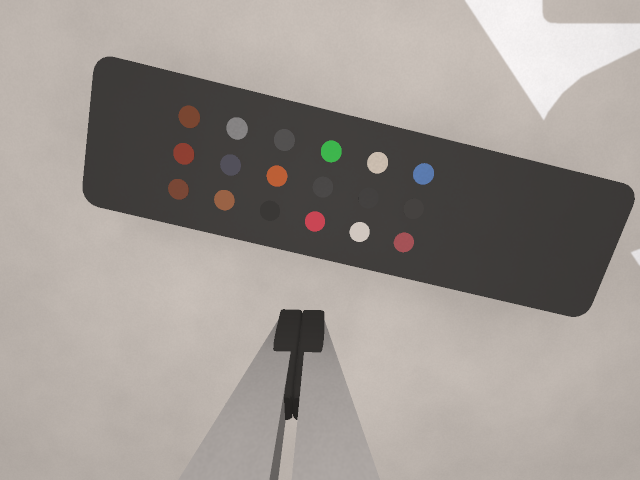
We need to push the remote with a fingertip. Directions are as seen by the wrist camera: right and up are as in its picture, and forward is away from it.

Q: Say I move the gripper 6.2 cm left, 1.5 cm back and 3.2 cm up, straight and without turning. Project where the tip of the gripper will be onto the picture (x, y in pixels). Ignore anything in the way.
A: [112, 238]

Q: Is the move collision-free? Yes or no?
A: Yes

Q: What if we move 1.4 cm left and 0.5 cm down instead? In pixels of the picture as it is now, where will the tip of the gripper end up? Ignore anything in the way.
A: [266, 331]

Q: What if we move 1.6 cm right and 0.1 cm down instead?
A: [342, 321]

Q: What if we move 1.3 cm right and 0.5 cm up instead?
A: [336, 306]

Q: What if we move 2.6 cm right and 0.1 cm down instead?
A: [369, 322]
